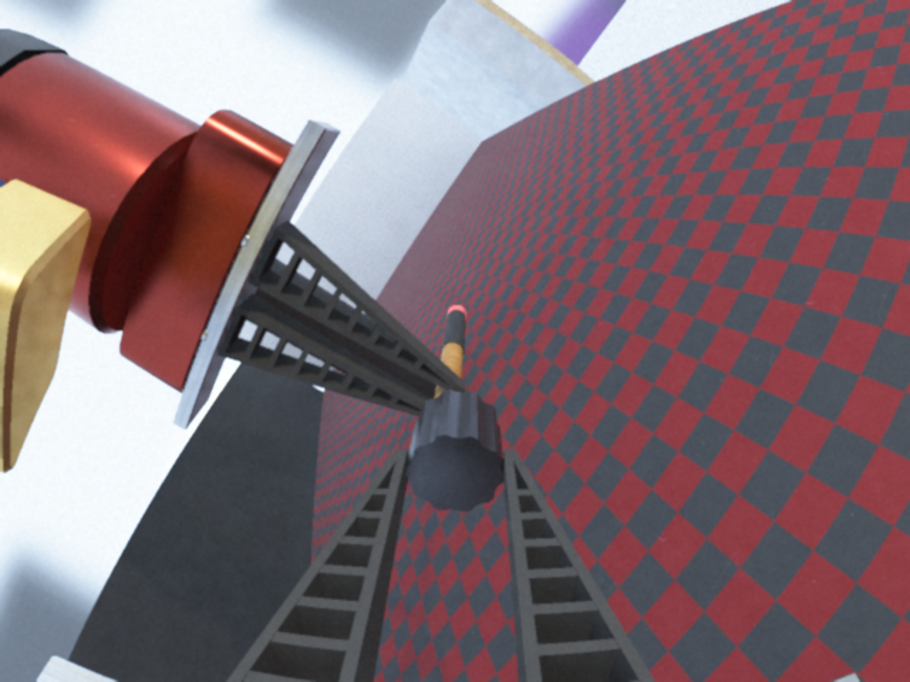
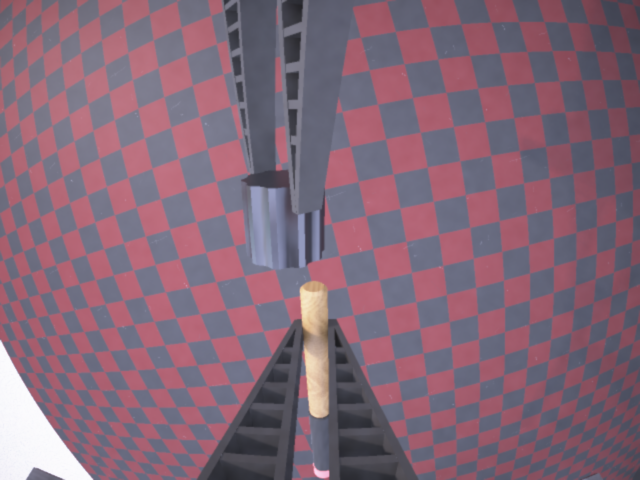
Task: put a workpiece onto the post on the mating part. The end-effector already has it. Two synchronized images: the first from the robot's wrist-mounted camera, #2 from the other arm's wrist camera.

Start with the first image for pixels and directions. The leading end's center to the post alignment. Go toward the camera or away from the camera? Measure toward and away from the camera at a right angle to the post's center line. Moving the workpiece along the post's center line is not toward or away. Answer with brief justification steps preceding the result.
The first image: leading end at (457, 426), post at (444, 425)
The second image: leading end at (285, 251), post at (313, 286)
Let g be the gap along the axis, d the offset away from the first image's camera, and s the offset to the right in the first image
s ≈ 3.9 mm
In the first image it looks 0.0 mm out along the axis: 0.49 g + 0.87 d - 0.02 s = 0.0
In the second image it looks 10.8 mm out along the axis: 0.85 g + 0.22 d + 0.48 s = 10.8
Solving: g = 12.3 mm, d = -6.8 mm
=> Away

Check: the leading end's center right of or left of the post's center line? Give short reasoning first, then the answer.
Leading end at (457, 426), post at (444, 425)
Gap along the axis ≈ 12.3 mm
Pushed straight on, it lands at (458, 406)
Its miss has a component of 13.0 px right
Scale that way ≈ 3.35 px/mm
Offset = 13.0 / 3.35 = 3.9 mm
=> Right
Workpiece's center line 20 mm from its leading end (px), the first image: (455, 470)
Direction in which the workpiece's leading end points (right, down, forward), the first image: [0.01, -0.38, 0.93]
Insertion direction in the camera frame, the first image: [0.00, -0.35, 0.94]
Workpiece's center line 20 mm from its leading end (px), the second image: (283, 185)
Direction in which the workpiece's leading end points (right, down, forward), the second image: [-0.01, 0.91, 0.41]
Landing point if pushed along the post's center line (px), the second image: (288, 286)

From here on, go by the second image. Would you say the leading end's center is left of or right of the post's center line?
Left

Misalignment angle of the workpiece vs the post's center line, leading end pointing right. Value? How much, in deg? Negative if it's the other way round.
-2

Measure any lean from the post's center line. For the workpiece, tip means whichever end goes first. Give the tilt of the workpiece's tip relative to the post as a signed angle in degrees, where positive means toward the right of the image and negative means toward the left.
-2°
